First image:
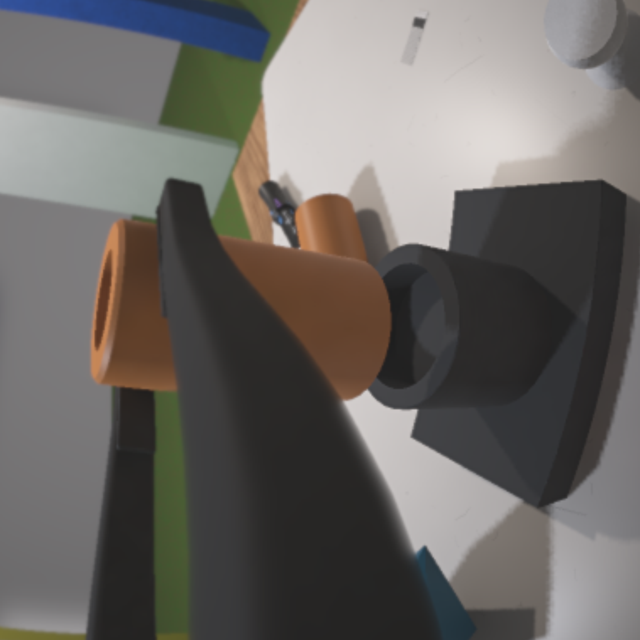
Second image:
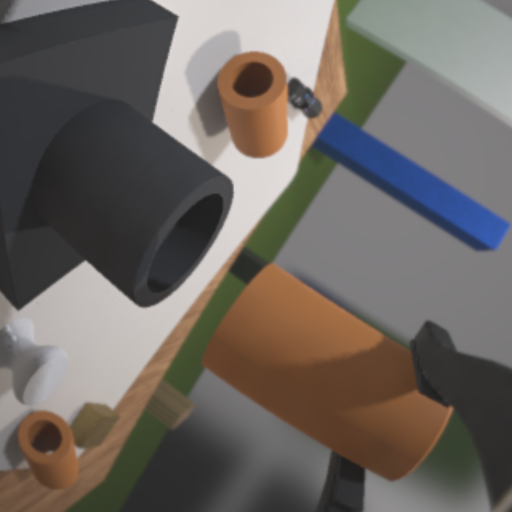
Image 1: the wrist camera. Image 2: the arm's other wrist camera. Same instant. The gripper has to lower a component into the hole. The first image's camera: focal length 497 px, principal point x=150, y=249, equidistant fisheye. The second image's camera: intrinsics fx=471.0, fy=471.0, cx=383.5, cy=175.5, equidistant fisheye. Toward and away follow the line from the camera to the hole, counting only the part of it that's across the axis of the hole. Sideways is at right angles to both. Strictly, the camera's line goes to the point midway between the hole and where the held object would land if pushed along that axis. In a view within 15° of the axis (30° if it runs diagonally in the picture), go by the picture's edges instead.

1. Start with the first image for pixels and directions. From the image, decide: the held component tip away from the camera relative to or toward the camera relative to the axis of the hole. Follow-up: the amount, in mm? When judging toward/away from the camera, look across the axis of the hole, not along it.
10.7 mm toward

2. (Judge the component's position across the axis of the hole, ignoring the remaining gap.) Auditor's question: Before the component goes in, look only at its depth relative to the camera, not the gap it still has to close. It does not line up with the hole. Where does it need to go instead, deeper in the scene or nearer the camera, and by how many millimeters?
Deeper in the scene, 10.7 mm

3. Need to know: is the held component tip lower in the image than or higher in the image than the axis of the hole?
Lower
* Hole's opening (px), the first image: x=400, y=325
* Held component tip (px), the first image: x=346, y=329
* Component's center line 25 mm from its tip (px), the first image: x=257, y=320
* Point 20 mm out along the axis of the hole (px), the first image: x=347, y=319
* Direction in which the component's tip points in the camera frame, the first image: [0.97, 0.15, 0.19]
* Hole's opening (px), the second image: x=186, y=244
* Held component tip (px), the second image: x=239, y=315
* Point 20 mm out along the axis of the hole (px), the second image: x=237, y=281
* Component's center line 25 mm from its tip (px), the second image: x=313, y=365
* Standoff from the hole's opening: 27.3 mm
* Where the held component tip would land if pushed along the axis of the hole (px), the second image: x=165, y=259
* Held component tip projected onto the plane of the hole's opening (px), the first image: x=423, y=337
